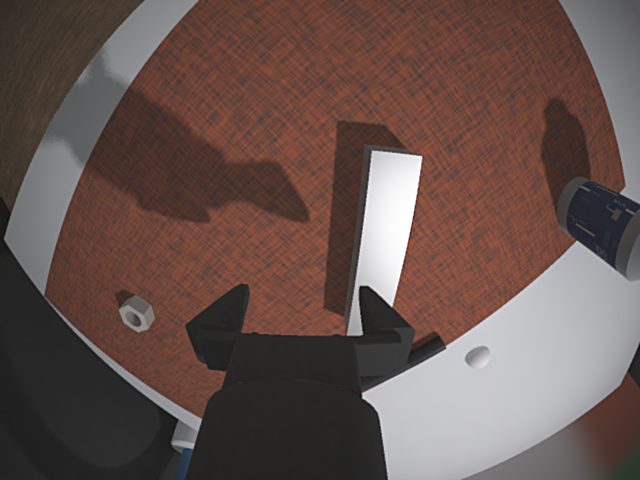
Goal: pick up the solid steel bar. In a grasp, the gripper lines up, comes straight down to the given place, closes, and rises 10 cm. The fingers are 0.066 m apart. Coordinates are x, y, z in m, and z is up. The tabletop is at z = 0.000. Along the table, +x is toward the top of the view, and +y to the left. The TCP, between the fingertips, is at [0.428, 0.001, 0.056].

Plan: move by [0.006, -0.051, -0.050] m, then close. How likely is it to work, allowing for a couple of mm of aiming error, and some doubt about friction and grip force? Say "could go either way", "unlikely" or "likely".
likely

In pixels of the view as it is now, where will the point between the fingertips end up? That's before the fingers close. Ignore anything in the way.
[375, 243]
